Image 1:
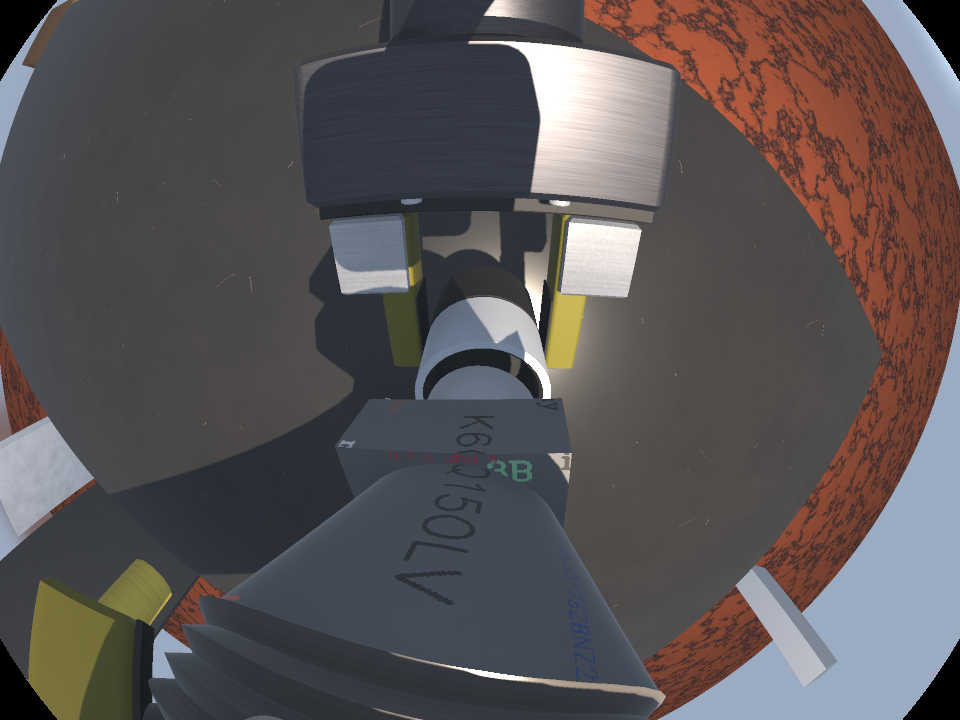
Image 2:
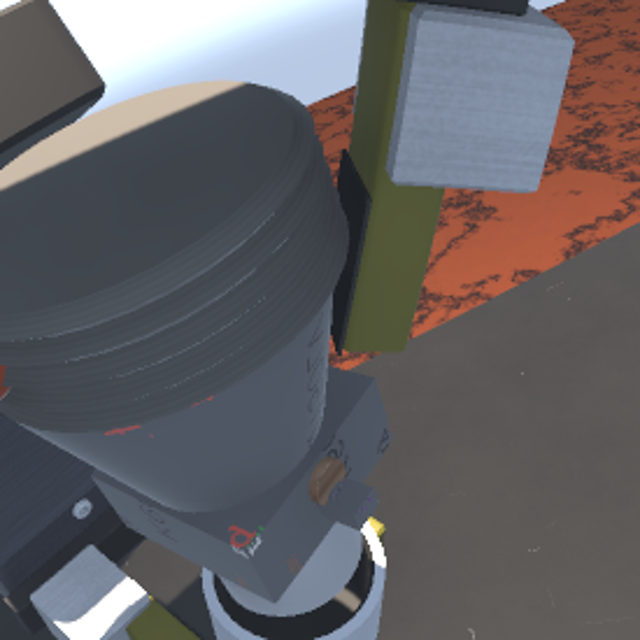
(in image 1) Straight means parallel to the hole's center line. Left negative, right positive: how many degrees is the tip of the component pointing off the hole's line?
6°

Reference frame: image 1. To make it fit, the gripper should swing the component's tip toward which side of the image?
Left

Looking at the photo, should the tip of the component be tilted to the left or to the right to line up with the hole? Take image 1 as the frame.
To the left.

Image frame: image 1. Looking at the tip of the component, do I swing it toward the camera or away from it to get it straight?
Toward

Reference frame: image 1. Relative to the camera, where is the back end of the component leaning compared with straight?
Toward the camera
